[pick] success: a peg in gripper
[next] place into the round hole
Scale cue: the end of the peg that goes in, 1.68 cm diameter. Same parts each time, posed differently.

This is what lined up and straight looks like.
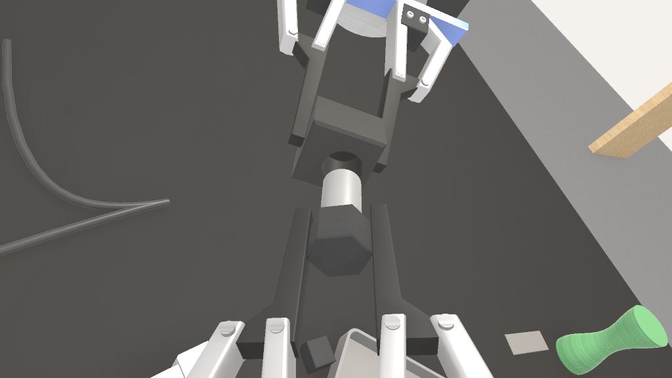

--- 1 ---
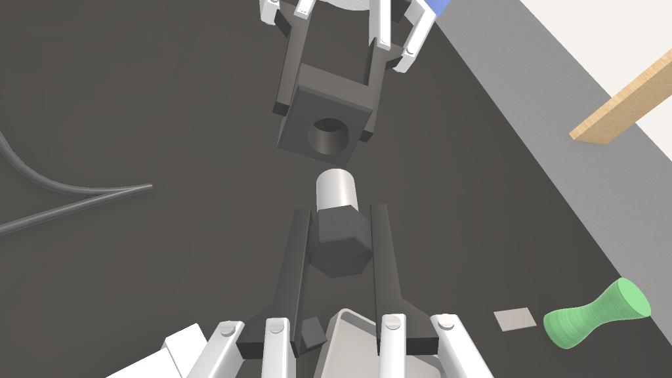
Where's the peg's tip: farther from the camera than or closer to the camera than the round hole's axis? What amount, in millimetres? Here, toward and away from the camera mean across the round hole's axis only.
farther, 12.9 mm

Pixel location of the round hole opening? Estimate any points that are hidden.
(329,136)

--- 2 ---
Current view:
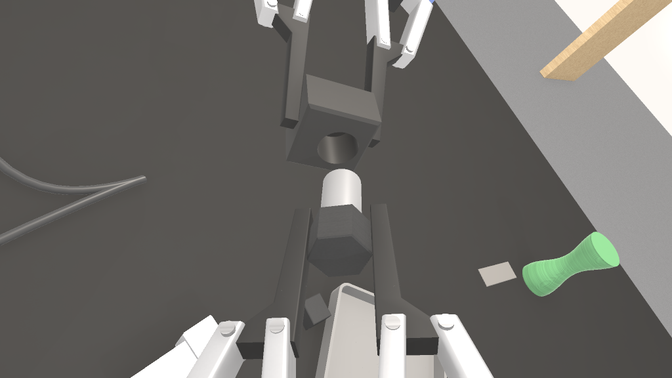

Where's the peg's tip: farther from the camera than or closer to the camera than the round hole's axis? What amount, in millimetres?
farther, 4.7 mm

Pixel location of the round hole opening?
(338,148)

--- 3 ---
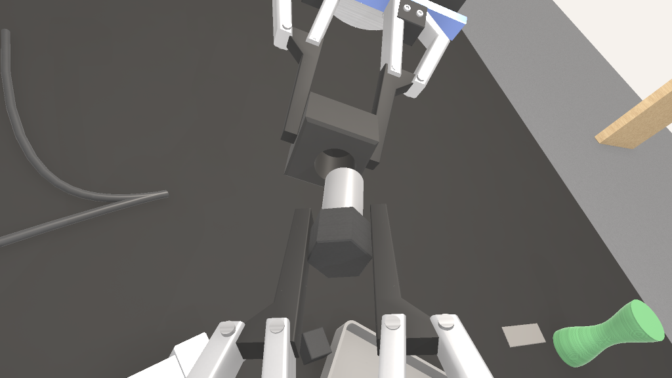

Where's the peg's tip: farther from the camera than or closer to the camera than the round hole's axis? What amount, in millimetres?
closer, 0.6 mm

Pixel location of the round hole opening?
(335,165)

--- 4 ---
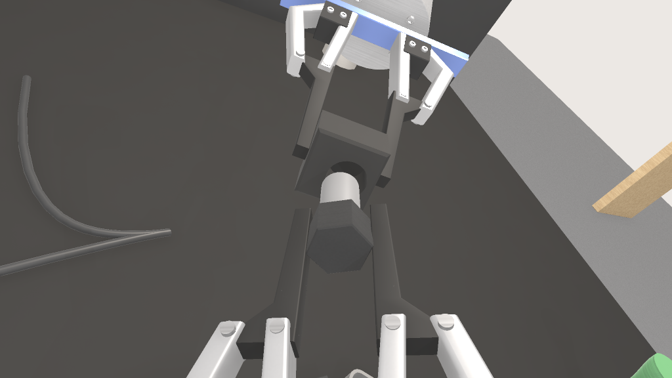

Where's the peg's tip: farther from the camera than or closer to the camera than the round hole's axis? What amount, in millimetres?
farther, 0.2 mm

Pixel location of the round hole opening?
(346,180)

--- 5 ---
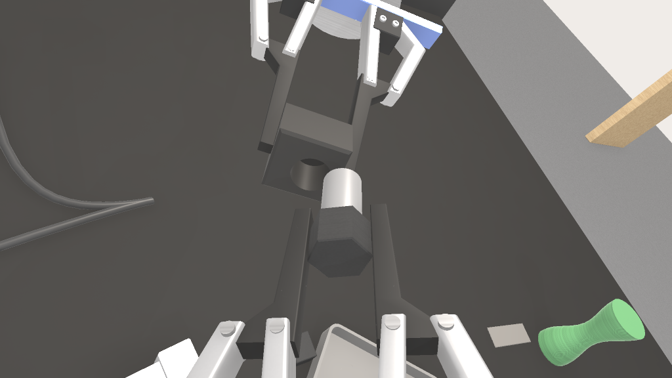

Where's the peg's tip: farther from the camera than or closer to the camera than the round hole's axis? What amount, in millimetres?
closer, 7.1 mm

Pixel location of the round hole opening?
(310,175)

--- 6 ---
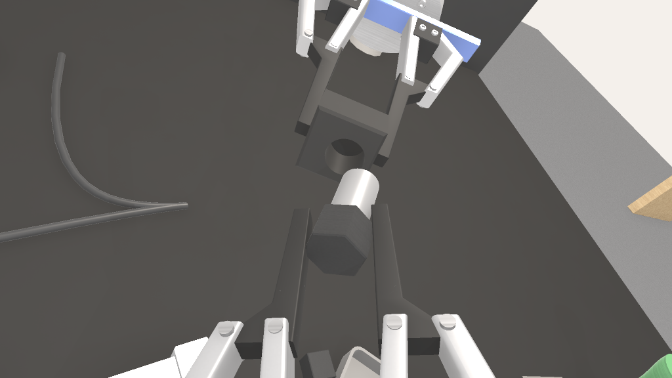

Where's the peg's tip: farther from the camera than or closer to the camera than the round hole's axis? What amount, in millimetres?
farther, 1.1 mm

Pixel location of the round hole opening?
(344,157)

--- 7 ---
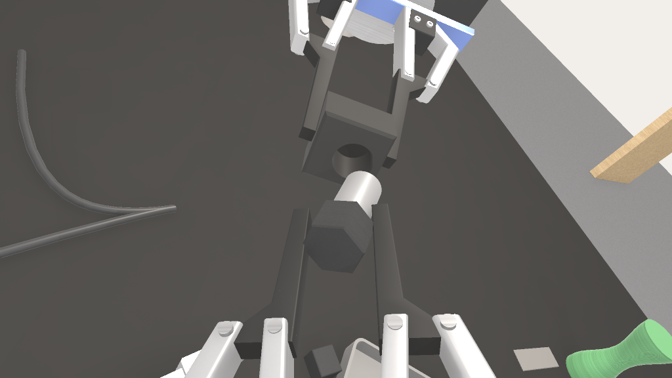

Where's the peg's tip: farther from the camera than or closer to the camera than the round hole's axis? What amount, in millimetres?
farther, 4.1 mm

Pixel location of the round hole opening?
(352,161)
